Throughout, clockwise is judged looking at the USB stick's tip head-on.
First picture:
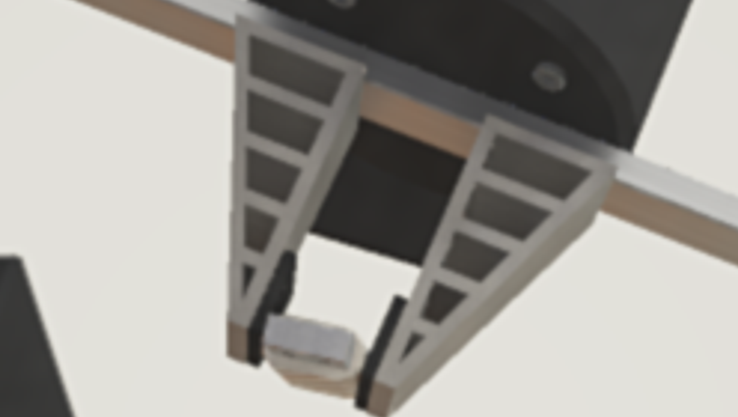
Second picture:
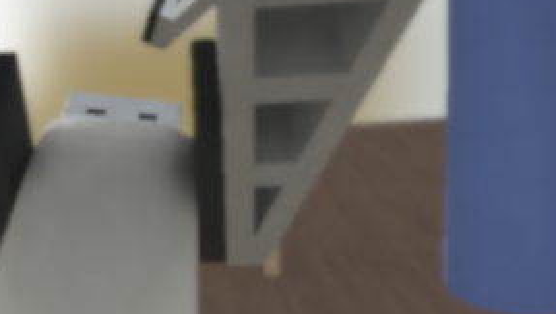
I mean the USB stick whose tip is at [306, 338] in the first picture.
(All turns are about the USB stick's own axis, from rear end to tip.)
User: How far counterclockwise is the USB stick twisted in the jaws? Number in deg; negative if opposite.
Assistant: +10

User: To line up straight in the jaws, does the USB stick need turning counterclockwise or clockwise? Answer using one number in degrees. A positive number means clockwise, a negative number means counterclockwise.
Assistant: +10
